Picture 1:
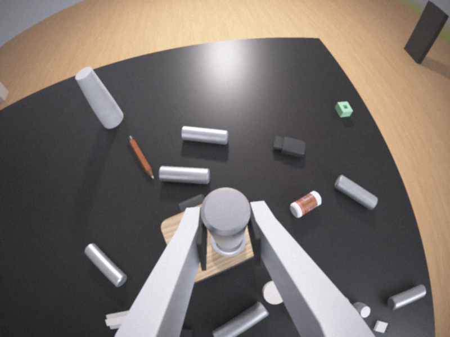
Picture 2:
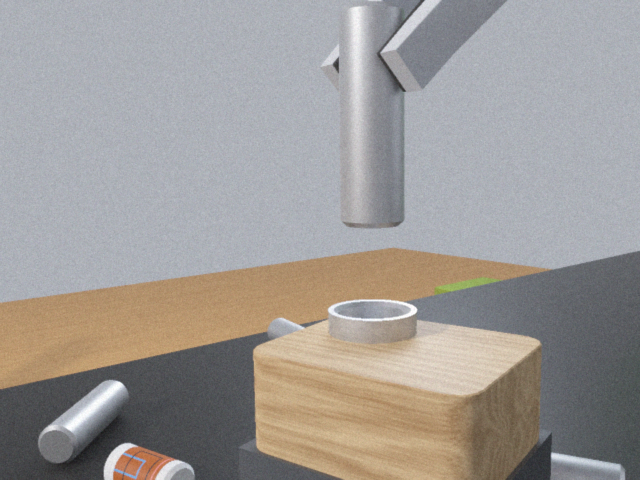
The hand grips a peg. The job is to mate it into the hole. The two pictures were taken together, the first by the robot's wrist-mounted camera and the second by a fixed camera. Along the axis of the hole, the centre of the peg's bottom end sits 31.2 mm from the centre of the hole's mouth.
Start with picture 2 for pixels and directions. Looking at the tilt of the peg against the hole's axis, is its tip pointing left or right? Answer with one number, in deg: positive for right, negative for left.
0
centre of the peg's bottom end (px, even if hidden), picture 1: (228, 234)
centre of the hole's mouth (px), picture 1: (228, 238)
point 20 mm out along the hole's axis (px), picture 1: (228, 235)
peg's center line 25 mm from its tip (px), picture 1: (227, 229)
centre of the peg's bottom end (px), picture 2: (372, 225)
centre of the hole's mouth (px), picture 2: (372, 309)
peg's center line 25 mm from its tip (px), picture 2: (372, 156)
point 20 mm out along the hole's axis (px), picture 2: (371, 256)
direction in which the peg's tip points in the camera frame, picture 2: [0.02, 0.99, 0.13]
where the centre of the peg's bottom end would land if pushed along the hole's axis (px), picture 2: (373, 309)
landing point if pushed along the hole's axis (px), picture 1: (228, 239)
